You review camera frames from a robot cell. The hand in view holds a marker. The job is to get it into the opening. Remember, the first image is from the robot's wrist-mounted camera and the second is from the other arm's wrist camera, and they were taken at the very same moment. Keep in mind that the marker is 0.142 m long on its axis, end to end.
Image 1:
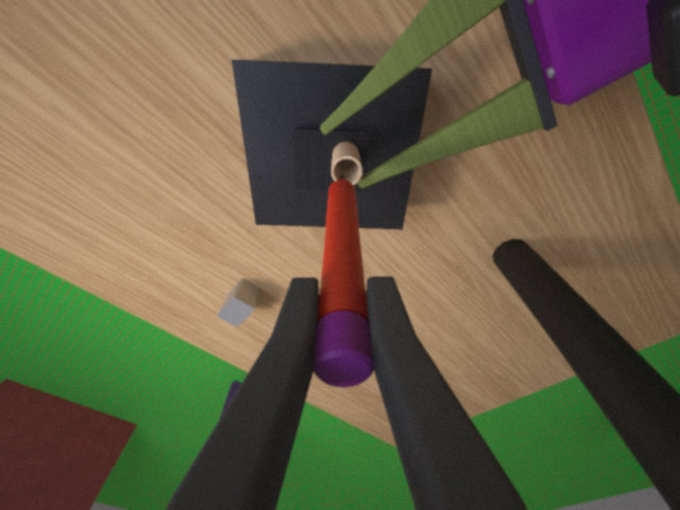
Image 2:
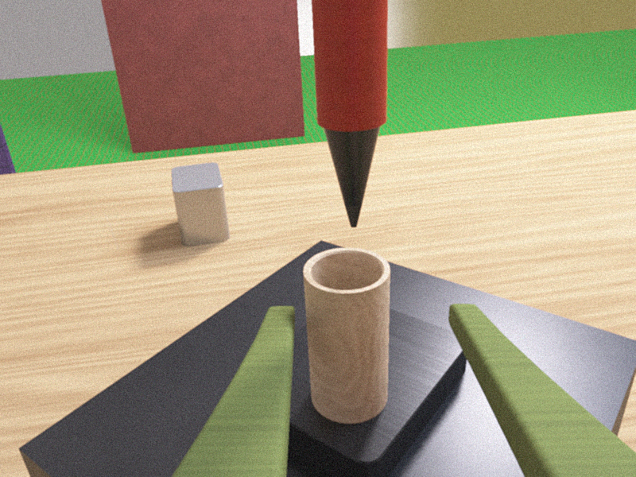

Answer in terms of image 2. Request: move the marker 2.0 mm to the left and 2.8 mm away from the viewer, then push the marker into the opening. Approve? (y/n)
No. That move goes the wrong way. Shift the marker 2.0 mm to the left and 2.8 mm toward the viewer. Then slide it straight in.
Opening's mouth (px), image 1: (346, 171)
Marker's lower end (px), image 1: (341, 176)
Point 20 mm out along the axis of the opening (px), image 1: (347, 182)
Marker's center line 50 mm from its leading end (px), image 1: (342, 209)
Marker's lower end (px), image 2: (353, 226)
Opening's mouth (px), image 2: (346, 269)
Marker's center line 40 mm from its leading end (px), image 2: (350, 54)
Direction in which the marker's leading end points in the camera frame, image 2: [0.05, 0.88, 0.47]
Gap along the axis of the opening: 10.2 mm
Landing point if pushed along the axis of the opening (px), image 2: (354, 262)
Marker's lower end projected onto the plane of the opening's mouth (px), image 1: (341, 171)
